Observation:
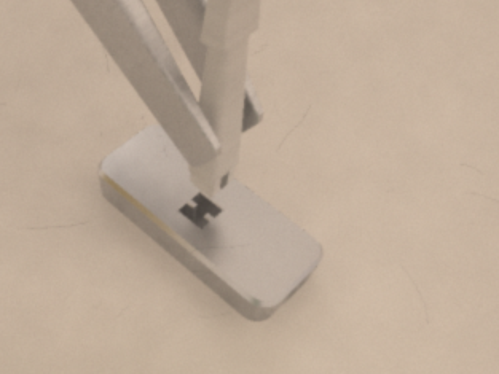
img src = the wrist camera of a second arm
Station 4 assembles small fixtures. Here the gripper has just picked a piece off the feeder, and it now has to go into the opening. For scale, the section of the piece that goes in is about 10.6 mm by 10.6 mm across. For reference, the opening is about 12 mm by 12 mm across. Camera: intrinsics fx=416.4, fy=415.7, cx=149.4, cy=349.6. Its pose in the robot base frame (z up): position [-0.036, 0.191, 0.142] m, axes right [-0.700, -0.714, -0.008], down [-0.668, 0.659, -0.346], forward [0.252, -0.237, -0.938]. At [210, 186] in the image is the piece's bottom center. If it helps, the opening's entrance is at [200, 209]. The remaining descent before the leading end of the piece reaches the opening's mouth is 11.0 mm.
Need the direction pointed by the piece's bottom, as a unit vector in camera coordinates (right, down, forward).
[0.04, 0.38, 0.92]
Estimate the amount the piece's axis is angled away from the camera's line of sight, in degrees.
44
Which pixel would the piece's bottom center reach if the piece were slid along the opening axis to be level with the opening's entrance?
[207, 206]
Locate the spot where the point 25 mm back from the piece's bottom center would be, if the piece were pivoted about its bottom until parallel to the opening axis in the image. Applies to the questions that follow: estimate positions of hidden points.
[221, 125]
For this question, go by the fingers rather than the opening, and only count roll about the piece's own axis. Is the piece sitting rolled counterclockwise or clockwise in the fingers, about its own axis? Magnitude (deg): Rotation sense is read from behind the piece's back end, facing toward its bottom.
0°
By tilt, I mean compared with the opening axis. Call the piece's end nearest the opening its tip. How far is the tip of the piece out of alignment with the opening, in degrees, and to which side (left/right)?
2 degrees, right
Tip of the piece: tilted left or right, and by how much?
Right by 2°
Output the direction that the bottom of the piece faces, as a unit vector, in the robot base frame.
[-0.05, 0.00, -1.00]
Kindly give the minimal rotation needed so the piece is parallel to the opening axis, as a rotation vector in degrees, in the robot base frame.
[0, -3, 0]
